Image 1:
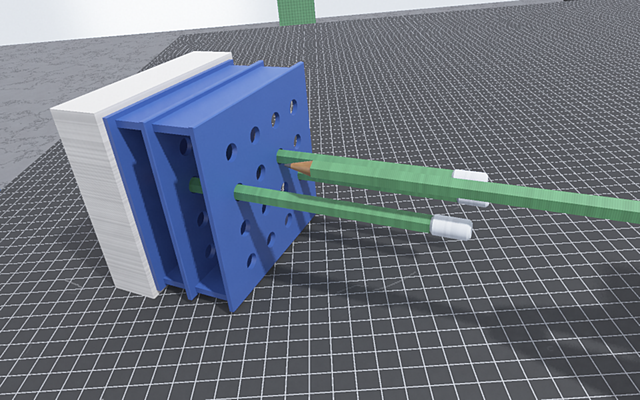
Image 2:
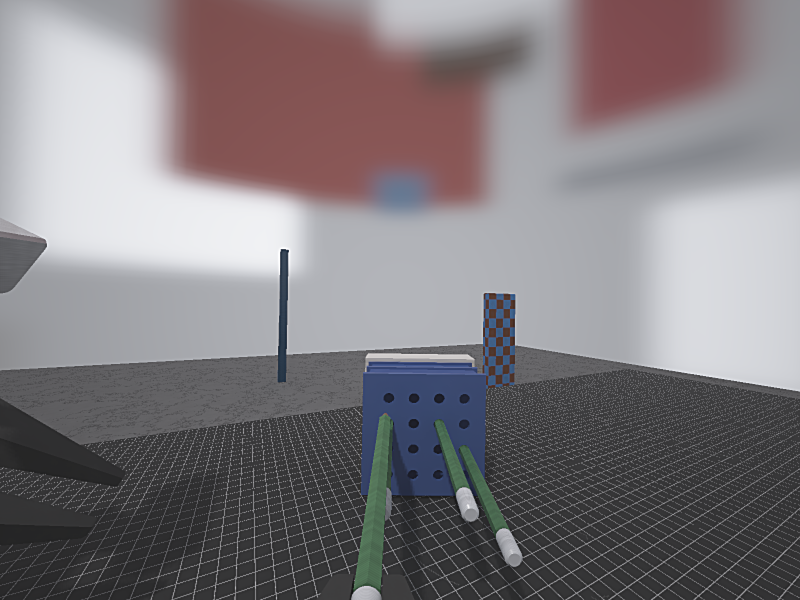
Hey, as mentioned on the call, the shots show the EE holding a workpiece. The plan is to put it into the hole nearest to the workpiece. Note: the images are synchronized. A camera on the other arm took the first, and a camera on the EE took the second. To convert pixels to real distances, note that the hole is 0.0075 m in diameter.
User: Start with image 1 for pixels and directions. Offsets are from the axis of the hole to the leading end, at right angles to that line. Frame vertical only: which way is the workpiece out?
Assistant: Toward the bottom
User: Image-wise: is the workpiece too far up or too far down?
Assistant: Too far down
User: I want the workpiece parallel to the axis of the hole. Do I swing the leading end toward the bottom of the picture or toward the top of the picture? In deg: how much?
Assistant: 0°
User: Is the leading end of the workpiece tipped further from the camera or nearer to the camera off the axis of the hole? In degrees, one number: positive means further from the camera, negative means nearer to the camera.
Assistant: 0
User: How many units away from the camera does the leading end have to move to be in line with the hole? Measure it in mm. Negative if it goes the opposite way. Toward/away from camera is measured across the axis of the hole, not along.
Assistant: 0
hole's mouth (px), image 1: (231, 152)
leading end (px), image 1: (284, 165)
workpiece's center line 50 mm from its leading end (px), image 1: (419, 183)
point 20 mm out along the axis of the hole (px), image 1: (276, 158)
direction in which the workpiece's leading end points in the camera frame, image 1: [-0.90, -0.14, 0.40]
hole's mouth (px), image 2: (388, 398)
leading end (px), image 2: (385, 413)
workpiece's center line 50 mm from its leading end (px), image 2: (381, 452)
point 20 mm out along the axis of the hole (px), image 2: (388, 408)
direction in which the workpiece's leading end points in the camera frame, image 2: [-0.01, 0.01, 1.00]
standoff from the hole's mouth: 24 mm
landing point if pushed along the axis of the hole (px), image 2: (386, 400)
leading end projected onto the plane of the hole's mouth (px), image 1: (230, 157)
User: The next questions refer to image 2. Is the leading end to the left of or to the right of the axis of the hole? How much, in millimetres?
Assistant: left, 1 mm
